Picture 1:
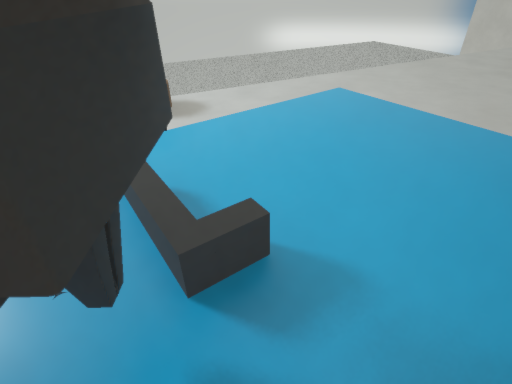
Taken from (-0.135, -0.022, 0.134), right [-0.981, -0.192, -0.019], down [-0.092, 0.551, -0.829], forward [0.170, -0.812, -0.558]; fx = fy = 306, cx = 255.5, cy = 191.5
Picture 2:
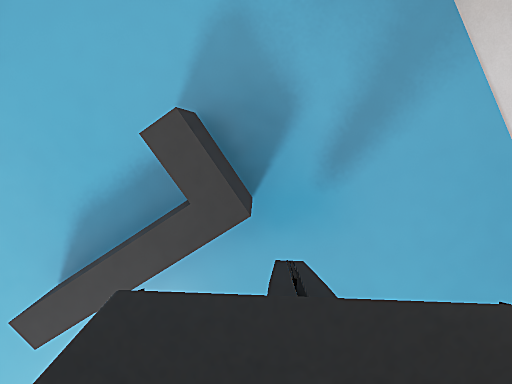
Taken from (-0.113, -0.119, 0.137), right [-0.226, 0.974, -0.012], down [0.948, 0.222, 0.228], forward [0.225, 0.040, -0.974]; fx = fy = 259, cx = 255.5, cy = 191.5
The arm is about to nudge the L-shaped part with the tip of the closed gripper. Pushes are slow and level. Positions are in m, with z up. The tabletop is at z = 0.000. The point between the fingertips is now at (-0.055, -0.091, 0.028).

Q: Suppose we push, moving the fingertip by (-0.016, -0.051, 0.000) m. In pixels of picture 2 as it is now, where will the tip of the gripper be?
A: (187, 214)

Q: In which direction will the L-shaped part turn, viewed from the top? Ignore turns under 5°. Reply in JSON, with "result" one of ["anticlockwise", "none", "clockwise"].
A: {"result": "anticlockwise"}
